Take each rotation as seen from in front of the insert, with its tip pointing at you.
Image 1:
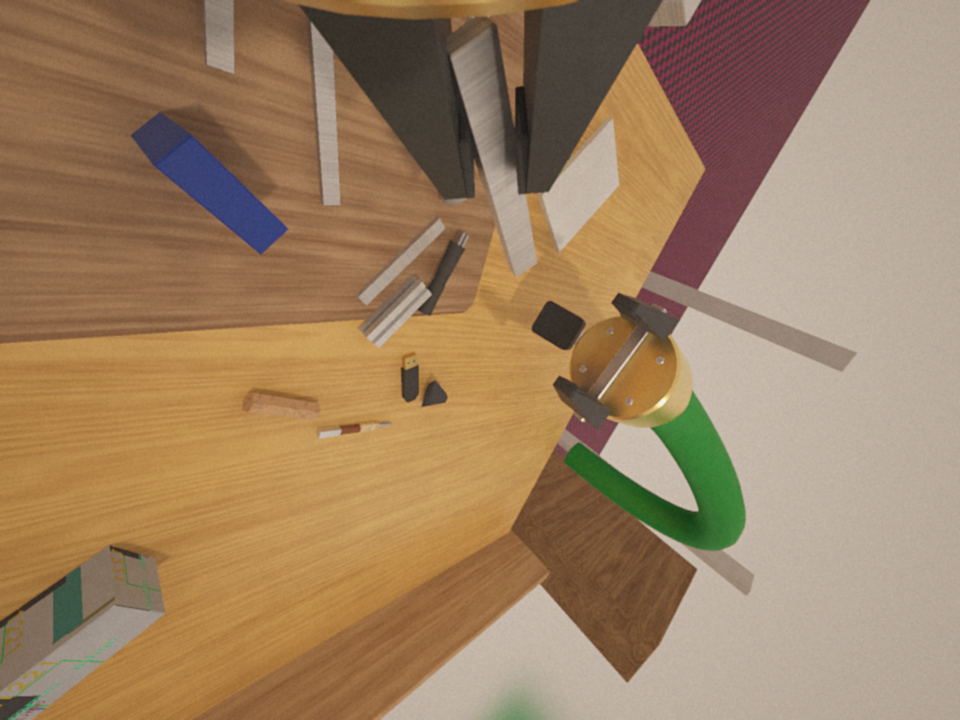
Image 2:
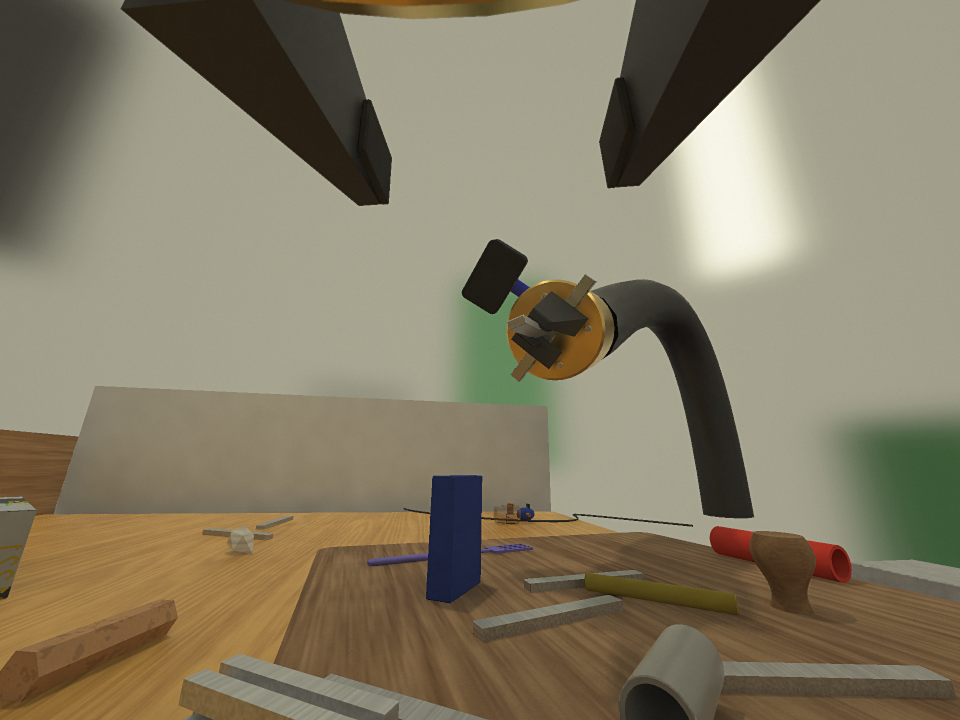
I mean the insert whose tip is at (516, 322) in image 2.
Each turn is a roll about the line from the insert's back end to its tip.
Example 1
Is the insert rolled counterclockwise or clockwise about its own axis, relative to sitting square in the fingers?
clockwise
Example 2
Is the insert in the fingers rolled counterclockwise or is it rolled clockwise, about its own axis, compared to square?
clockwise
